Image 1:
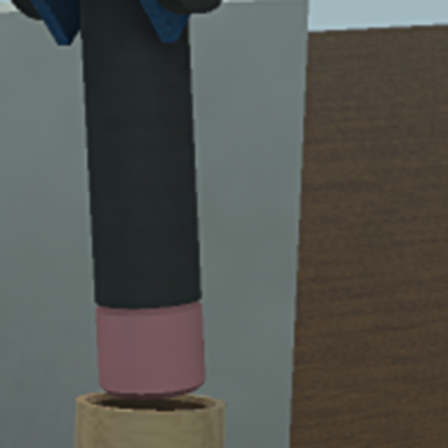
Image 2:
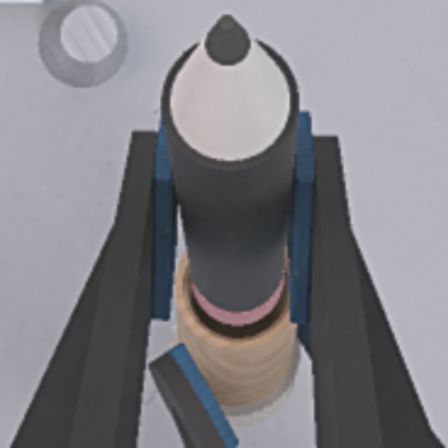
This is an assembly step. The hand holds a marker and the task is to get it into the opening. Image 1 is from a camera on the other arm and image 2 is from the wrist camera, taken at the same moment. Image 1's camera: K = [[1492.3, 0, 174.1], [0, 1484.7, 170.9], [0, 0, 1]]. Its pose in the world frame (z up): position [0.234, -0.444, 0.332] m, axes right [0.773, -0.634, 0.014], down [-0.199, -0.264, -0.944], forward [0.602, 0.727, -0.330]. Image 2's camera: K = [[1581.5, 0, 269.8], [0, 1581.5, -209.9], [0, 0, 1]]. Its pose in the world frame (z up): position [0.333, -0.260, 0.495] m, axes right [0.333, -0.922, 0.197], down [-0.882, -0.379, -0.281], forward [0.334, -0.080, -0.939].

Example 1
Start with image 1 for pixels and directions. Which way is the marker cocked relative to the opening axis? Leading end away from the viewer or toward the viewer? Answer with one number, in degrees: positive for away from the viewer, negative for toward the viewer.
+5
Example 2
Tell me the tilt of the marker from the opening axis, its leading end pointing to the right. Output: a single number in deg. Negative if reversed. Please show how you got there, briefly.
Leading end at [152, 388]
50 mm back along its center line: [134, 17]
If it were straight, that would be at [165, 19]
The difference has a component of 30.7 px to the left
At about 7.5 px/mm, that's 30.7 / 7.5 = 4.1 mm
Its back end leans asin(4.1 / 50) = 5° that way, so its leading end points to the right
=> +5
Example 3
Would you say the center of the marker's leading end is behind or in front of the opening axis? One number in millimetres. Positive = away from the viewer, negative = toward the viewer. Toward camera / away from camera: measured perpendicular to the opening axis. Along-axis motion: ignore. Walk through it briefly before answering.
Image 1: leading end at [152, 388], opening at [150, 401]
Image 2: leading end at [237, 278], opening at [238, 285]
Let g be the gap along the axis, d the offset away from image 1's camera, and s the offset to the right in image 1
s ≈ 0.2 mm
In image 1 it looks 1.7 mm out along the axis: 0.99 g + 0.14 d = 1.7
In image 2 it looks 1.0 mm out along the axis: 0.3 g + 0.79 d + 0.54 s = 1.0
Solving: g = 1.6 mm, d = 0.5 mm
=> +0.5
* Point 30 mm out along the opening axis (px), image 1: [158, 178]
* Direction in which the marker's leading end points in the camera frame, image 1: [0.05, 1.00, 0.08]
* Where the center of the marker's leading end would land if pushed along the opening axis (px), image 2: [237, 281]
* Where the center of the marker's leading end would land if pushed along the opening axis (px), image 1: [152, 400]
